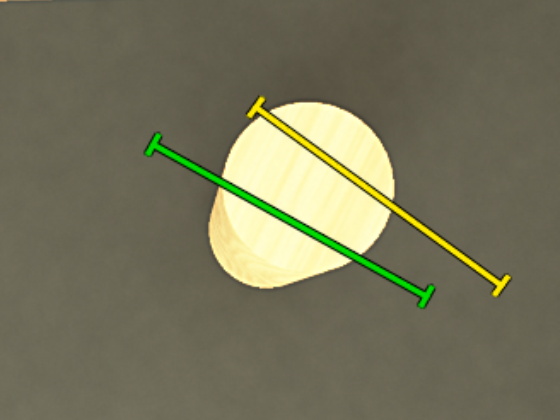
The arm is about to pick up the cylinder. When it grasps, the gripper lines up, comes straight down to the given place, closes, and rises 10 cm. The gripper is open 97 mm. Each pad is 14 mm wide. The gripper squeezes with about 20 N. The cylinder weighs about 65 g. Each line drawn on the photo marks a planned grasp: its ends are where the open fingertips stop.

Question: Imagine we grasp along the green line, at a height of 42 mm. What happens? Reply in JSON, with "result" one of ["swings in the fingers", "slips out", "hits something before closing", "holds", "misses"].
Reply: {"result": "holds"}
